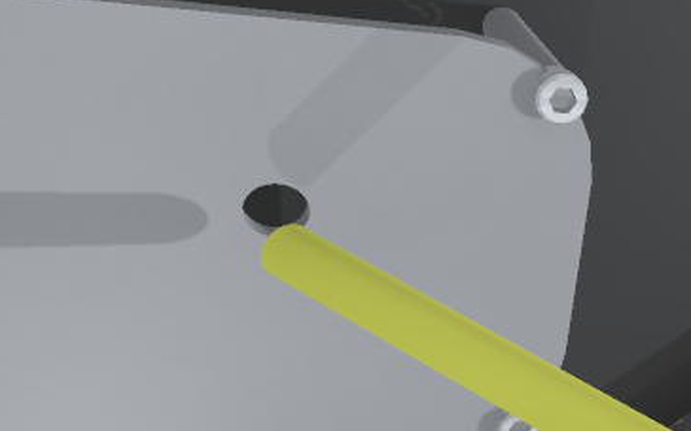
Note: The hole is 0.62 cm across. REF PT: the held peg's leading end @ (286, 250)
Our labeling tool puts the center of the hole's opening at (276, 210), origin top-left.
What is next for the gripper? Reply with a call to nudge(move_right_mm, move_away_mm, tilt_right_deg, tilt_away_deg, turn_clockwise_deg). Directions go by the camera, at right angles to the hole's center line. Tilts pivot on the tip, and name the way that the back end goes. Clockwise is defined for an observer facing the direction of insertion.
nudge(-0.1, -0.7, -32, -5, 0)
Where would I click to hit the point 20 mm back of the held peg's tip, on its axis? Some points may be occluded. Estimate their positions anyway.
(436, 335)
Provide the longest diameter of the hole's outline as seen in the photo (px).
68
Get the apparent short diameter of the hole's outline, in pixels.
53
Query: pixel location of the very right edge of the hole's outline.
(309, 206)
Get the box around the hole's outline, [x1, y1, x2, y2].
[242, 183, 309, 236]
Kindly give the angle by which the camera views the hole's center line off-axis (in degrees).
28
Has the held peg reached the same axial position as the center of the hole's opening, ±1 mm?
no
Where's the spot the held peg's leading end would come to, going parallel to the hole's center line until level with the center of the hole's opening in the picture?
(278, 217)
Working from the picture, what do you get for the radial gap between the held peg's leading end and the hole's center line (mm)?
0.7
